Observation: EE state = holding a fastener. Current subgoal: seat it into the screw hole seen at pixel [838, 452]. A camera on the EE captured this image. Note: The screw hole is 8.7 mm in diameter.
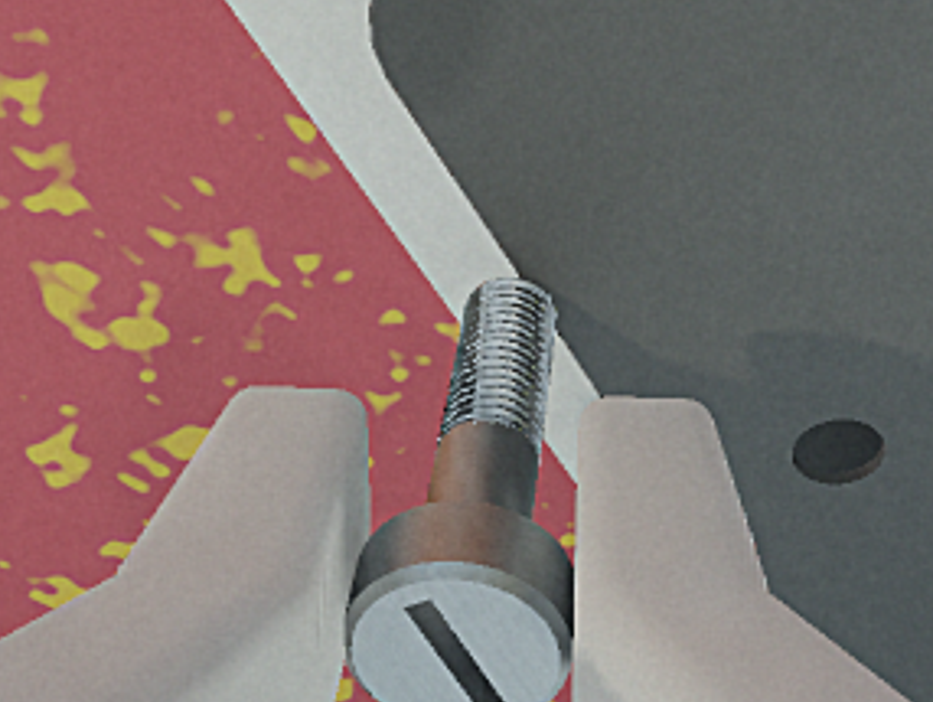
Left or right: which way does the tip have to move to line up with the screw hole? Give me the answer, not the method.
right
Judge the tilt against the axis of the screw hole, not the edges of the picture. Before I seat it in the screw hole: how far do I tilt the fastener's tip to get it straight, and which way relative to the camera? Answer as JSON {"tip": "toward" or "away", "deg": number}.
{"tip": "toward", "deg": 8.8}
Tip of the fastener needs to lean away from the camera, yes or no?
No
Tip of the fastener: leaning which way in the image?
Right
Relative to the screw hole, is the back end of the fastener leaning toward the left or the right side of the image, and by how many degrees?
Toward the left side, 1.7 degrees
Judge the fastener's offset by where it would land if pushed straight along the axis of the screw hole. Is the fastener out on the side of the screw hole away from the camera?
No
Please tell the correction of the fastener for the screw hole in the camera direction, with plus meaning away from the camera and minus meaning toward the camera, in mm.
+19.0 mm
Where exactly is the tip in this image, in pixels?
(511, 314)
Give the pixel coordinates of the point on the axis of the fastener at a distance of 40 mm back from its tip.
(458, 643)
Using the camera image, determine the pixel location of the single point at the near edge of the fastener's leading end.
(507, 275)
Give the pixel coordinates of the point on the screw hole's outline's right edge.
(885, 450)
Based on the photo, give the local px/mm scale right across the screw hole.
10.7
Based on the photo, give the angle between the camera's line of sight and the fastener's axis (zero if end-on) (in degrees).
33.3°
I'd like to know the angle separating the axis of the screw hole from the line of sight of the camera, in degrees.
46.5°
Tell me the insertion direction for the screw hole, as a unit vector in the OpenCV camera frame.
[-0.04, -0.73, 0.69]
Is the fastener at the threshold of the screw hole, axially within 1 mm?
yes
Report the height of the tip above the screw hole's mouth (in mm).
0.7 mm
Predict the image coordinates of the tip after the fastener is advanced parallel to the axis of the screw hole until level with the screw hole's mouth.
(511, 308)
